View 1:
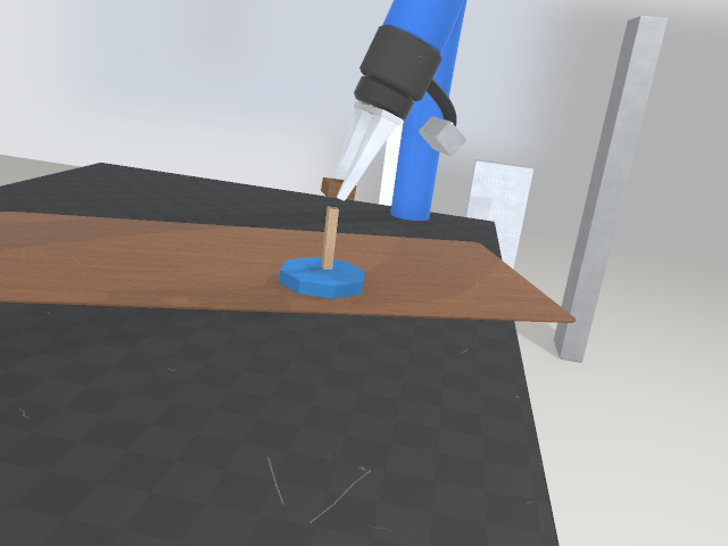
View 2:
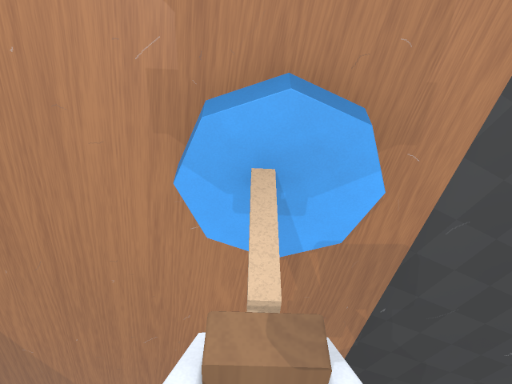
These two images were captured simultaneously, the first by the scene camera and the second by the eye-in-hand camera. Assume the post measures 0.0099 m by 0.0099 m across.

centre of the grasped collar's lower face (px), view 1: (337, 195)
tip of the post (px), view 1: (333, 207)
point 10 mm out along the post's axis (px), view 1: (334, 198)
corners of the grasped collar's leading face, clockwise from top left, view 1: (320, 190), (346, 193), (354, 200), (327, 197)
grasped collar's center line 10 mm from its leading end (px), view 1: (338, 185)
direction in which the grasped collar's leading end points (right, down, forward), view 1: [-0.18, 0.94, 0.29]
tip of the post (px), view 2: (263, 310)
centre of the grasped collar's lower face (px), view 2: (262, 345)
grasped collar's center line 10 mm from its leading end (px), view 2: (263, 381)
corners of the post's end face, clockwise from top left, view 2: (247, 300), (281, 301), (278, 320), (246, 319)
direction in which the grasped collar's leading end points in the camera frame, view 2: [0.00, -0.59, 0.81]
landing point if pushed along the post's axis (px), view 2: (262, 304)
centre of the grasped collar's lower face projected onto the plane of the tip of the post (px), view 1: (335, 207)

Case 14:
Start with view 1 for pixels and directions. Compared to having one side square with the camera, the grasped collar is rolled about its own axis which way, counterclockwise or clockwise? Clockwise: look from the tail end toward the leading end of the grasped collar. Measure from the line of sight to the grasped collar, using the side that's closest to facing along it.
counterclockwise

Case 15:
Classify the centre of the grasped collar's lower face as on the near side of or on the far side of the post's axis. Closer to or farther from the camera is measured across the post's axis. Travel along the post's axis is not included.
far side

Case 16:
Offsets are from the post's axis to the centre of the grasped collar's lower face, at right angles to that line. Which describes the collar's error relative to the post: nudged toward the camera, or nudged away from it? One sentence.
It's nudged away from the camera.

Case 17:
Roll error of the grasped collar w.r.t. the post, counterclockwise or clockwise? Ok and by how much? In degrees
0.0°

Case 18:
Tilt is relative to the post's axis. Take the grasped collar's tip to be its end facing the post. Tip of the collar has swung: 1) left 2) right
1

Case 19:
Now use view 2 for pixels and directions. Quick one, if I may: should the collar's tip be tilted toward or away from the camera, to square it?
Toward
